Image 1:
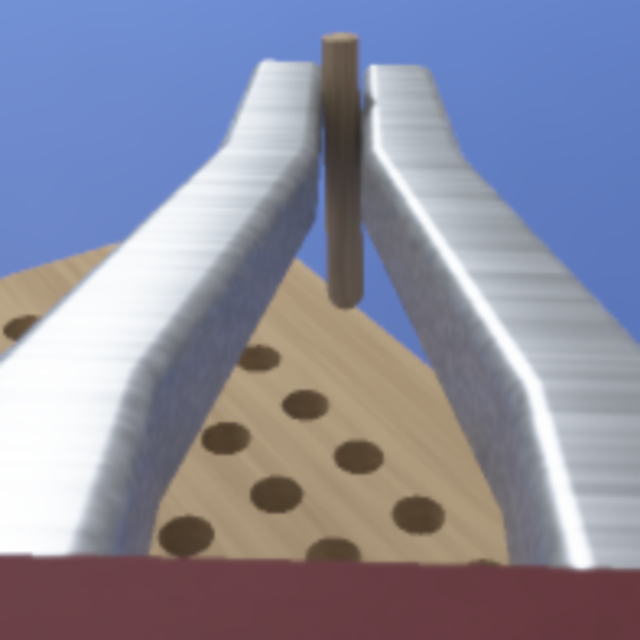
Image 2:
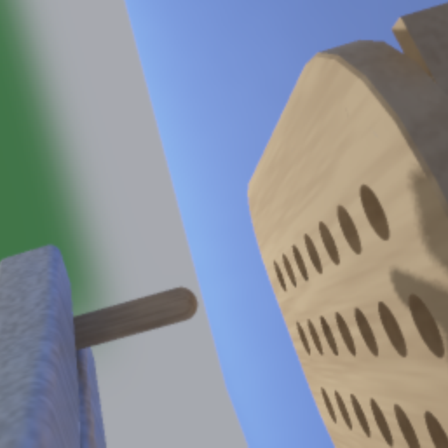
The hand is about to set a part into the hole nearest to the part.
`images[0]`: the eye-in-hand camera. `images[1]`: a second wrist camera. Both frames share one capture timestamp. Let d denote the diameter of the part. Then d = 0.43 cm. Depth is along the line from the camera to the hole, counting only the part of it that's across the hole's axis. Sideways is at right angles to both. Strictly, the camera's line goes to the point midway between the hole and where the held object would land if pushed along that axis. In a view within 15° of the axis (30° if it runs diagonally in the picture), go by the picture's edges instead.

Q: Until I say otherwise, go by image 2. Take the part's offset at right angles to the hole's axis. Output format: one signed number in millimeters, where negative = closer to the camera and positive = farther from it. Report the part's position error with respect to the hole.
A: 1

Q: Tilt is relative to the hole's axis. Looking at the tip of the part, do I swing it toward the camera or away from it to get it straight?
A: Away

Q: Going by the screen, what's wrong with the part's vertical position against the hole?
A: It's low

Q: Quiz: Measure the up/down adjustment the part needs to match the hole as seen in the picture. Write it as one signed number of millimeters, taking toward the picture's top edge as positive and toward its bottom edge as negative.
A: +2 mm

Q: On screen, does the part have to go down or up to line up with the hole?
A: Up
